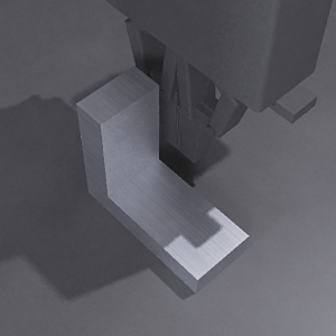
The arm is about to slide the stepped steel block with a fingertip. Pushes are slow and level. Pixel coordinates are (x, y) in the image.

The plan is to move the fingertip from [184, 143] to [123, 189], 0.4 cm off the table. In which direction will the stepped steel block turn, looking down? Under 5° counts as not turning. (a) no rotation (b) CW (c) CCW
c
